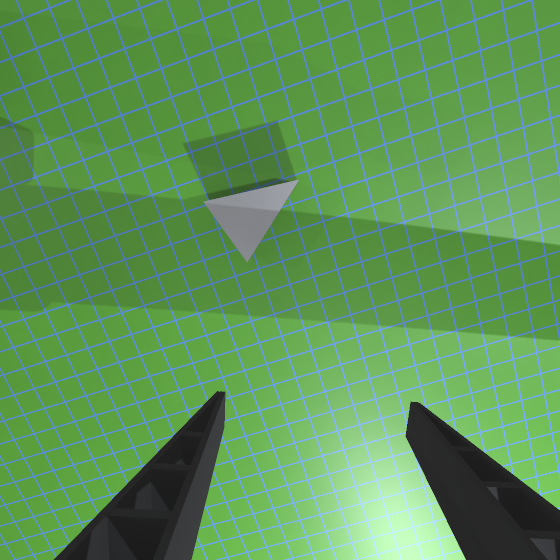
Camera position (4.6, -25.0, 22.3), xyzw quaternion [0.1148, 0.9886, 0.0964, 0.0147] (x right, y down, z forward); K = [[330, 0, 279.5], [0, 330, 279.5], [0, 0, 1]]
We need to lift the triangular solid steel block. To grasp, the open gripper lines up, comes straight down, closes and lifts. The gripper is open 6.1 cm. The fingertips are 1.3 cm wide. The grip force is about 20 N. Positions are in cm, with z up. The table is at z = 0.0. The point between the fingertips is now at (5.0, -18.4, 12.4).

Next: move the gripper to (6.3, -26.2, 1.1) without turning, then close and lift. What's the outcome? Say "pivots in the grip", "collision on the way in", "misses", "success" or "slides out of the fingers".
success

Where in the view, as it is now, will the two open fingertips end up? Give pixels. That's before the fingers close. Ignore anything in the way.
(203, 200) and (300, 205)

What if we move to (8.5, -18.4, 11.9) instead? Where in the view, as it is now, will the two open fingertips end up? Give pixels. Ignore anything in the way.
(132, 421) and (304, 430)

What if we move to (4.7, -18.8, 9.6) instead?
(241, 360) and (389, 368)
